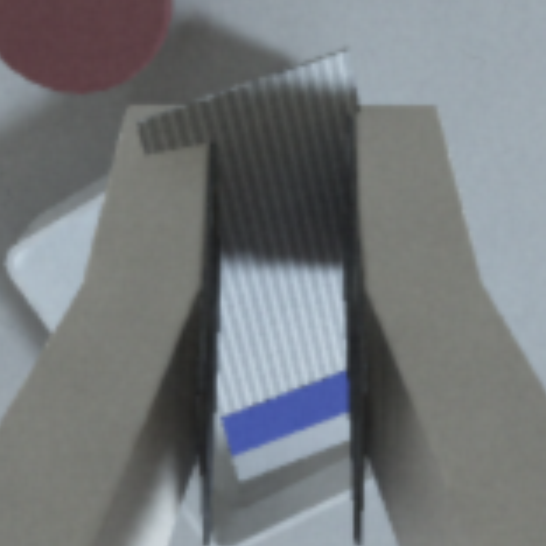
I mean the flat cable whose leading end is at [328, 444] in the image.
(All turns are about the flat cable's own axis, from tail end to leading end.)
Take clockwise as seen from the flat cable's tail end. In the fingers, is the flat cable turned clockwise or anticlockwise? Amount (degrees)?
anticlockwise, 19°
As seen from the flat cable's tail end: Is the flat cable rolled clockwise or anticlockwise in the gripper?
anticlockwise
